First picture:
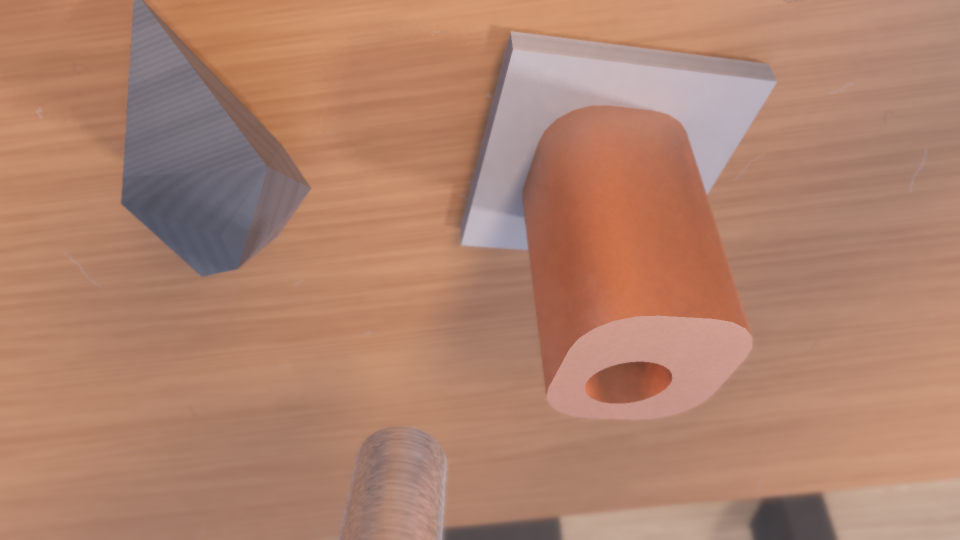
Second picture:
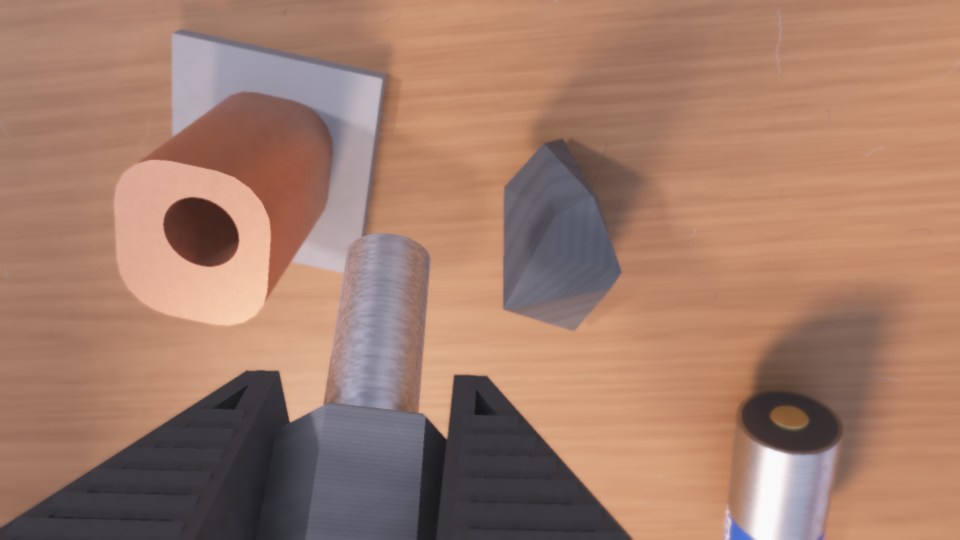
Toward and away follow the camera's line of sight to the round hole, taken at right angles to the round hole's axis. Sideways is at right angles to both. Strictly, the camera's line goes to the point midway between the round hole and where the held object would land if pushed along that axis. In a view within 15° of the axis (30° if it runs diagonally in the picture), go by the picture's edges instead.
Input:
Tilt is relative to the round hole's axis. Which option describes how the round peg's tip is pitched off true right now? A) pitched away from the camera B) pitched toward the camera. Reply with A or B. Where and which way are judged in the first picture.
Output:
A
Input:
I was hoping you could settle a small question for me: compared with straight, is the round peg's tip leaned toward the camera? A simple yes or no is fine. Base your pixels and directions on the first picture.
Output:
No
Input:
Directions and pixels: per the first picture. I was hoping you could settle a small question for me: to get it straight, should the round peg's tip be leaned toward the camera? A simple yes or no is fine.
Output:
Yes
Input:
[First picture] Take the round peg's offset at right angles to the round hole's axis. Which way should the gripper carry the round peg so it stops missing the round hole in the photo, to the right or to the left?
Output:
It should carry it to the right.
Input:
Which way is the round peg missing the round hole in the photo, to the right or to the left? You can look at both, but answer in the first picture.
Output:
It's missing it to the left.
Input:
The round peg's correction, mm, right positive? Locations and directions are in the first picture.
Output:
37.5 mm
